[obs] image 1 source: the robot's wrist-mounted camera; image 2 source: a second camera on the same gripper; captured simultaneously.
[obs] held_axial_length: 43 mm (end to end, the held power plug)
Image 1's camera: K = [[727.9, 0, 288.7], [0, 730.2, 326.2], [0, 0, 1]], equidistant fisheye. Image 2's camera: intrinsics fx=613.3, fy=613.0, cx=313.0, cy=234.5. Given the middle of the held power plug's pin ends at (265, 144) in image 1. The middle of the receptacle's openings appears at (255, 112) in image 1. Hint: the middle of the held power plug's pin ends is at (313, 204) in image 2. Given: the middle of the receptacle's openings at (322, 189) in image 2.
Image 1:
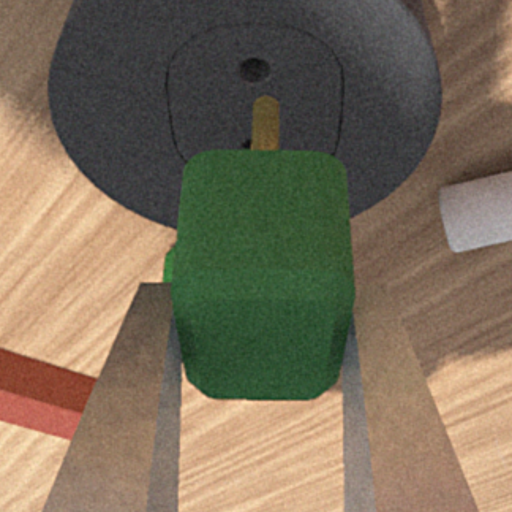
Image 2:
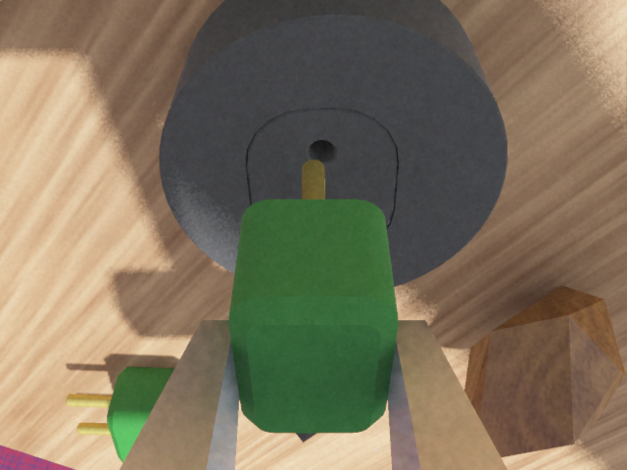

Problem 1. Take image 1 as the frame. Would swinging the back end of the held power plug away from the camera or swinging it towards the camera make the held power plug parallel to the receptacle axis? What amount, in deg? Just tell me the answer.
0 degrees
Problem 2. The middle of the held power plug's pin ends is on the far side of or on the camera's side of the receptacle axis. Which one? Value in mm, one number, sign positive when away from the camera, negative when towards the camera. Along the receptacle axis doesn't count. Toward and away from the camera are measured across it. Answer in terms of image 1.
1.4
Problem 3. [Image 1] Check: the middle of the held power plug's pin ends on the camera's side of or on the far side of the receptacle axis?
Far side
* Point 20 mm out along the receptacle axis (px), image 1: (252, 191)
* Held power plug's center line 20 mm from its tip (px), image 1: (264, 230)
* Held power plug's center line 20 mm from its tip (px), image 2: (313, 275)
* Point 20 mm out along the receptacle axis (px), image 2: (323, 253)
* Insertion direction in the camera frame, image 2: [0.00, -0.67, 0.74]
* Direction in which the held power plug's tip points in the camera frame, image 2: [0.00, -0.67, 0.74]
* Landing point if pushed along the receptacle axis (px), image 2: (313, 183)
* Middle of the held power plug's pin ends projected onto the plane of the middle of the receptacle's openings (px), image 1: (265, 118)
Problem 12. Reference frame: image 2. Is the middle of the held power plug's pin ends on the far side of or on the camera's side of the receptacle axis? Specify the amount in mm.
1.4 mm to the camera's side
